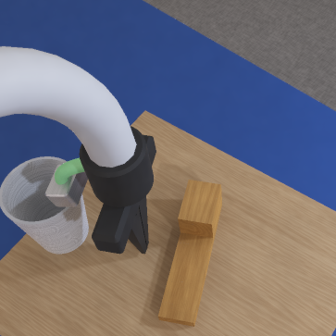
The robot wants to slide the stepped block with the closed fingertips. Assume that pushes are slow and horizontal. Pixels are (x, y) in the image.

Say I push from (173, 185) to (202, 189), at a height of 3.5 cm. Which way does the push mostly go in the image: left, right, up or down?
right

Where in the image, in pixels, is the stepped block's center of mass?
(196, 233)

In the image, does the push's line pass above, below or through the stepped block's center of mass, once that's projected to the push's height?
Above it

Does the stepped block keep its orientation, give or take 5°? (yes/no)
no
